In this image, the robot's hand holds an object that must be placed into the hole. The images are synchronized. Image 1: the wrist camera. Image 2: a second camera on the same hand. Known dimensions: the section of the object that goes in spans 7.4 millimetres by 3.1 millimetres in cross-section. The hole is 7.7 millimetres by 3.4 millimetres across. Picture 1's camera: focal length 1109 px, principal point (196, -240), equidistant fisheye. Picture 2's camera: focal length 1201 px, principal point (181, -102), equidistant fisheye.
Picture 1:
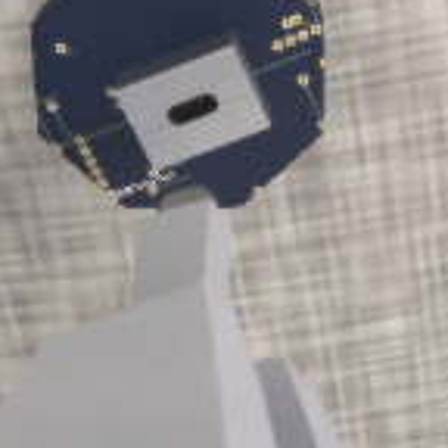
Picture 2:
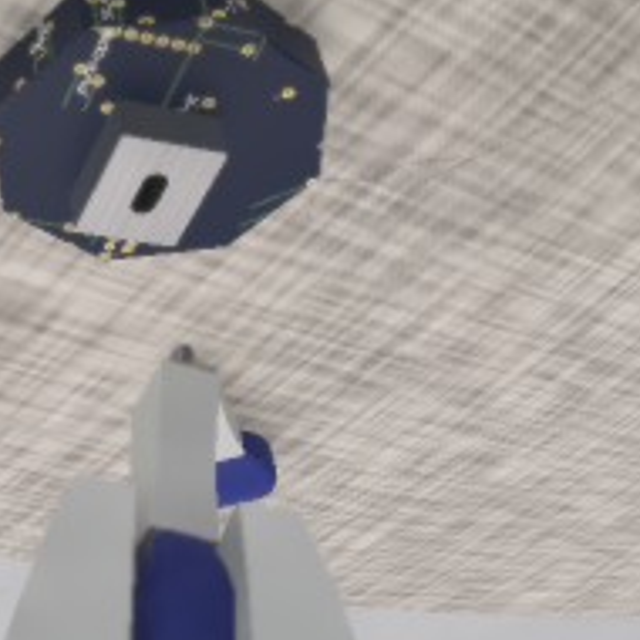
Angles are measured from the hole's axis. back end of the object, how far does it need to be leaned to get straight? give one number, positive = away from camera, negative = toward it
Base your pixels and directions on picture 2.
+13°
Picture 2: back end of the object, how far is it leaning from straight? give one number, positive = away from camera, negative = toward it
-13°
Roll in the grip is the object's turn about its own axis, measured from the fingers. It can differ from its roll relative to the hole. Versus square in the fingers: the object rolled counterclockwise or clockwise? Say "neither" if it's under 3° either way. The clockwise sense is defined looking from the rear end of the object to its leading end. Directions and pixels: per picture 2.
Clockwise
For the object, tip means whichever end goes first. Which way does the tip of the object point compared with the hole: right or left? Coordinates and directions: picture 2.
Right
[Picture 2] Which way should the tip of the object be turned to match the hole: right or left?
Left
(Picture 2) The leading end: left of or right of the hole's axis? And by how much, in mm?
0.0 mm
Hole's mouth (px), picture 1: (192, 109)
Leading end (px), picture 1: (187, 195)
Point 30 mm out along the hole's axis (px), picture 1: (185, 213)
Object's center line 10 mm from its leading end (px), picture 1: (182, 254)
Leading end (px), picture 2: (177, 361)
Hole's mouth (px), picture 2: (149, 194)
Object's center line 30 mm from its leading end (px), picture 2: (165, 577)
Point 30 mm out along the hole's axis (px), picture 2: (183, 393)
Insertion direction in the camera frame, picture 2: [-0.14, -0.56, 0.82]
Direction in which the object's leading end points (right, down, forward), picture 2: [0.04, -0.38, 0.92]
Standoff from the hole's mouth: 25.6 mm
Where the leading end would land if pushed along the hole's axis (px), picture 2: (149, 194)
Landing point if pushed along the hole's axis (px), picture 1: (192, 109)
